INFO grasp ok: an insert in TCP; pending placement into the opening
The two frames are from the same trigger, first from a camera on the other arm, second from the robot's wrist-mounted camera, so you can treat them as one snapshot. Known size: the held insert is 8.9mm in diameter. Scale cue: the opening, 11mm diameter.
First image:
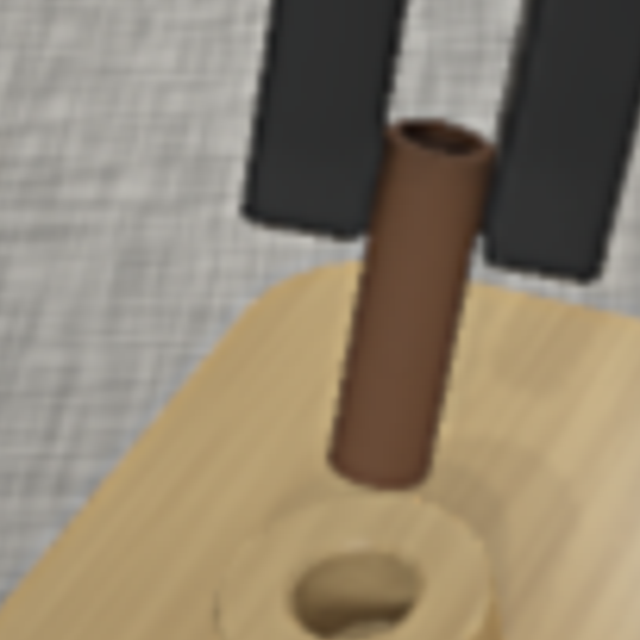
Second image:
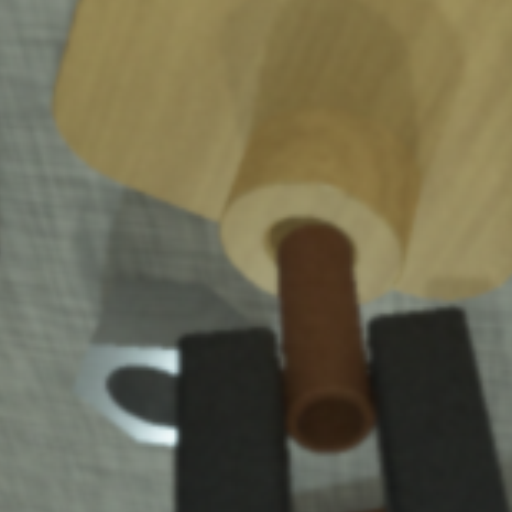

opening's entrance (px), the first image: (353, 589)
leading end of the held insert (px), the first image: (378, 464)
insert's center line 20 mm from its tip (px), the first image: (418, 257)
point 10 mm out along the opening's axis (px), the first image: (335, 508)
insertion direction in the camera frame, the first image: [0.04, 0.71, 0.70]
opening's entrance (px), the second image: (310, 249)
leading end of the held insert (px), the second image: (313, 255)
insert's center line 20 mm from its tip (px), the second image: (324, 358)
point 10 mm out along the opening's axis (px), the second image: (292, 309)
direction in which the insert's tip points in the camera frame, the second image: [-0.01, -0.34, 0.94]
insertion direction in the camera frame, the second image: [0.24, -0.57, 0.78]
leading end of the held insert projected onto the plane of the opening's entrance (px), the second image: (326, 210)
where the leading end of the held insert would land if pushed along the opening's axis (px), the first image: (390, 525)

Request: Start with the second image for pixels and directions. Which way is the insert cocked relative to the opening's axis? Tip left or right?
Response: left

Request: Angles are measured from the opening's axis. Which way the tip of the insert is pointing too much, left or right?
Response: It points too much to the left.

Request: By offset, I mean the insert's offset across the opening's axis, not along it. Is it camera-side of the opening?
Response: Yes.

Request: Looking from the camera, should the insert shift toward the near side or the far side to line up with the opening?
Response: Far side

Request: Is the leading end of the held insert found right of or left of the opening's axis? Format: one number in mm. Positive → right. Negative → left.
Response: 1

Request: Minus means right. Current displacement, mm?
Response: -1 mm

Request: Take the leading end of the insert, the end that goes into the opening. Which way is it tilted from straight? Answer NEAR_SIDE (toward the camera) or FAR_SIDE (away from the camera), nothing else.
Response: FAR_SIDE

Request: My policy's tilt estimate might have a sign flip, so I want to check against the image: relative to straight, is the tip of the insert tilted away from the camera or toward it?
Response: The tip is tilted away from the camera.
